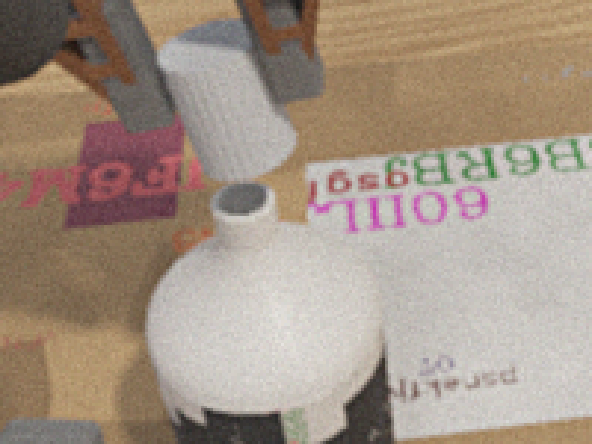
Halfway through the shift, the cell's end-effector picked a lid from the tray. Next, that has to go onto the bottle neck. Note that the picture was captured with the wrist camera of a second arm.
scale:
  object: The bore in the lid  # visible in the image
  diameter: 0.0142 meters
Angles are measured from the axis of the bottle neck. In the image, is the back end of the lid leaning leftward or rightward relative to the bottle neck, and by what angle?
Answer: Leftward, 9°
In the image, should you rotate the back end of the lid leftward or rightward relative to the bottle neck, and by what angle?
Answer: Rightward, 9°
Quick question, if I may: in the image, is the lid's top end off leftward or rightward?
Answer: It is off 9° leftward.
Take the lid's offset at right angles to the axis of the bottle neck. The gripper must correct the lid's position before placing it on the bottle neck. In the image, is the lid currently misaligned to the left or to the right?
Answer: To the right
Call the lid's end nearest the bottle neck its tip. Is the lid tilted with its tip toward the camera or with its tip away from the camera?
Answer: It's tilted 5° with its tip toward the camera.
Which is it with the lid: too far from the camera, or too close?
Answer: Too close to the camera, 3.6 mm.
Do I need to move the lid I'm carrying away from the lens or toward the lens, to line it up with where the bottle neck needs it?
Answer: I need to move it away from the lens.
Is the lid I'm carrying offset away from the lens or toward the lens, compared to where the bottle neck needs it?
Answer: It's offset toward the lens.
